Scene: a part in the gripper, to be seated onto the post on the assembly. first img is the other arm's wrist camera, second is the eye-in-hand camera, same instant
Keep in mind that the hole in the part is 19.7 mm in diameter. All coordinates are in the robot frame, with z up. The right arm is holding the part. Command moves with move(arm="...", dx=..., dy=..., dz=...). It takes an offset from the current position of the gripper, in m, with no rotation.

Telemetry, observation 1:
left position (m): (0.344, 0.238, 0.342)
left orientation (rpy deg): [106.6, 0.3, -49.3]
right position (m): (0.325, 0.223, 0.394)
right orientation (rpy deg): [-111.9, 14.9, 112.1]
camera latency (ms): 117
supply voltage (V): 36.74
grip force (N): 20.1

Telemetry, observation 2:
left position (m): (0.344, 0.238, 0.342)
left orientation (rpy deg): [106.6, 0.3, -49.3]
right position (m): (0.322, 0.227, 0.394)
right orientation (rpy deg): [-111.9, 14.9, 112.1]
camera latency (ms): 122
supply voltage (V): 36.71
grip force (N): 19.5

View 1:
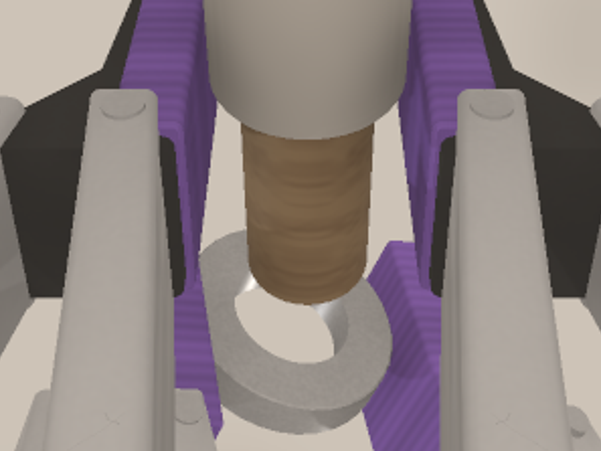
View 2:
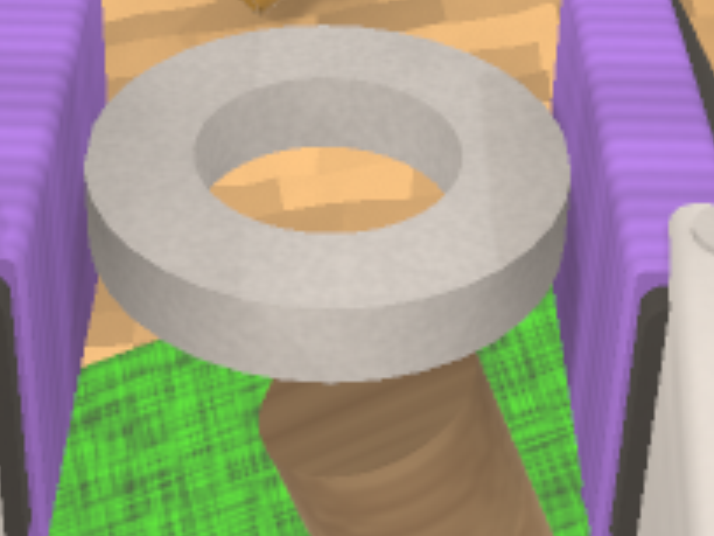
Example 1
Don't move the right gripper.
move(arm="right", dx=0.000, dy=0.000, dz=0.000)
